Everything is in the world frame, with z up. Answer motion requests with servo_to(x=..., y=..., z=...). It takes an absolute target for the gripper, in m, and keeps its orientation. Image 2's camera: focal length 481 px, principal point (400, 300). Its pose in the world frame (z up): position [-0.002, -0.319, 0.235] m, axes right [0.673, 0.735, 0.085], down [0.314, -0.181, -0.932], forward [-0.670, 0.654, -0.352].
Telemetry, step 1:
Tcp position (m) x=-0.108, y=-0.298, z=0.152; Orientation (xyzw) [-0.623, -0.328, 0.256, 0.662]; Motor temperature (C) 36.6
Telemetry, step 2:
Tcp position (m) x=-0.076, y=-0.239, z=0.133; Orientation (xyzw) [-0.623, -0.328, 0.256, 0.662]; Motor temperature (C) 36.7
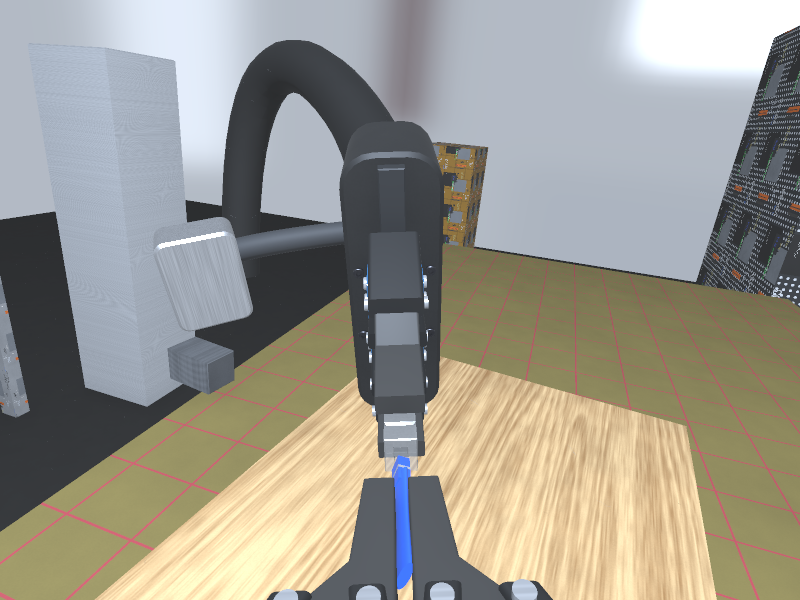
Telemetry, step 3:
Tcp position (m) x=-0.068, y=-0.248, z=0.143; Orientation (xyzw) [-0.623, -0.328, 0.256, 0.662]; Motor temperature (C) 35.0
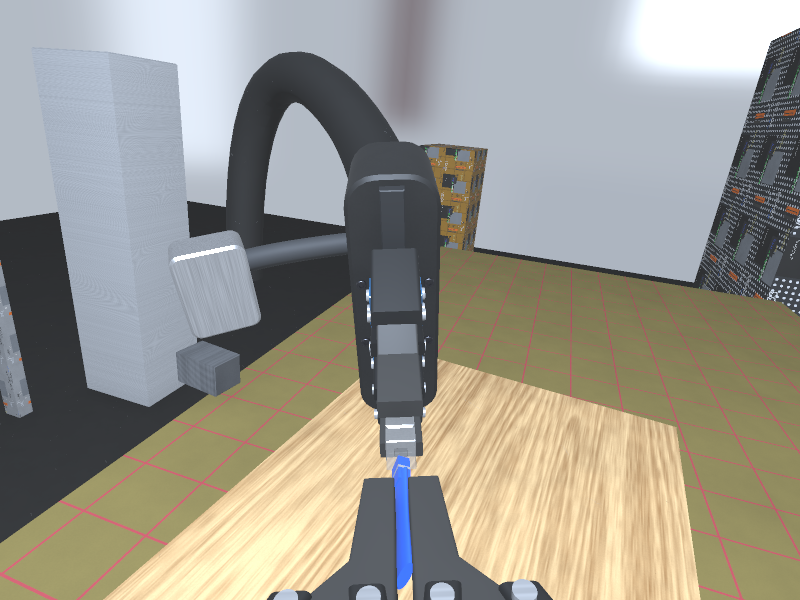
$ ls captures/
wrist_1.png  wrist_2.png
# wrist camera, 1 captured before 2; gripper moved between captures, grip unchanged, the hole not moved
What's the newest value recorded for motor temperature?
35.0 C
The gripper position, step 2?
x=-0.076, y=-0.239, z=0.133
